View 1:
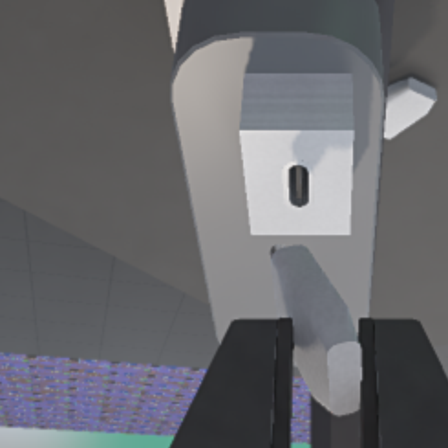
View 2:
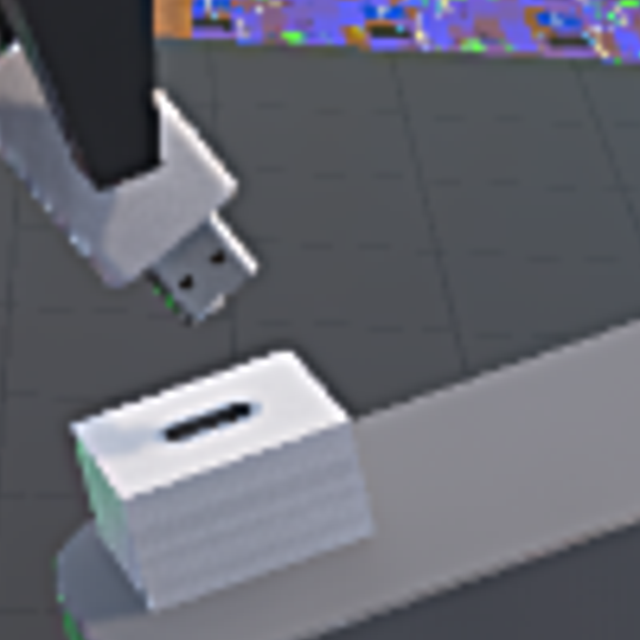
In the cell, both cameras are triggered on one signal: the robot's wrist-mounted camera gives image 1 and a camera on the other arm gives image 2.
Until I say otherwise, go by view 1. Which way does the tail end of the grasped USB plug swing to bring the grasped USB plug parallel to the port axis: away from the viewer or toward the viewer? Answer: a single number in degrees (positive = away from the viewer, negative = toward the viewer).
+24
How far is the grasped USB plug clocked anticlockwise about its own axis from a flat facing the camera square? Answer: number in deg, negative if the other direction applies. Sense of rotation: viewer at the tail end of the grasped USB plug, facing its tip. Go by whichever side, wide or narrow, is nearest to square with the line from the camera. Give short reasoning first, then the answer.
Across its tip, its midline runs from (271, 270) to (287, 266)
Square to the camera, that would run from (272, 272) to (286, 264)
So it's rolled about 22° clockwise
So: -22
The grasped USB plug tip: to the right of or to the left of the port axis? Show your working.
Tip at (279, 268), port at (298, 186)
Gap along the axis ≈ 13.1 mm
Pushed straight in, it lands at (282, 203)
Its miss has a component of 16.0 px to the left
Scale that way ≈ 6.44 px/mm
Offset = 16.0 / 6.44 = 2.5 mm
So: Left
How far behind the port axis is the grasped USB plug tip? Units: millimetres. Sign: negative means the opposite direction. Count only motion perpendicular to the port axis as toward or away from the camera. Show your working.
View 1: tip at (279, 268), port at (298, 186)
View 2: tip at (223, 297), port at (207, 422)
Let g be the gap along the axis, d the offset away from view 1's camera, and s the offset to the right in view 1
s ≈ -2.5 mm
In view 1 it looks 12.0 mm out along the axis: 0.71 g + 0.71 d + 0.01 s = 12.0
In view 2 it looks 4.1 mm across the axis (right is positive): 0.99 d - 0.15 s = 4.1
Solving: g = 13.2 mm, d = 3.8 mm
So: +3.8
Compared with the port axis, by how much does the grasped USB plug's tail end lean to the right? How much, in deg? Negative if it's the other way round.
+17
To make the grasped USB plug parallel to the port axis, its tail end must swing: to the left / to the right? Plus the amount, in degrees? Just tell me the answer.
Left, 17°
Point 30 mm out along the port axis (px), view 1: (294, 349)
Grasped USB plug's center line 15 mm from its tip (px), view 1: (309, 318)
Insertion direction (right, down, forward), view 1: [0.00, -0.84, 0.54]
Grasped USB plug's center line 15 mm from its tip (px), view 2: (119, 170)
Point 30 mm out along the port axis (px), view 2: (135, 135)
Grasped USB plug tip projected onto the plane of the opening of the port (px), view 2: (253, 421)
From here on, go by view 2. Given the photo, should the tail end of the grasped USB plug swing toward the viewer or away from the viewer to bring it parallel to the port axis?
Toward
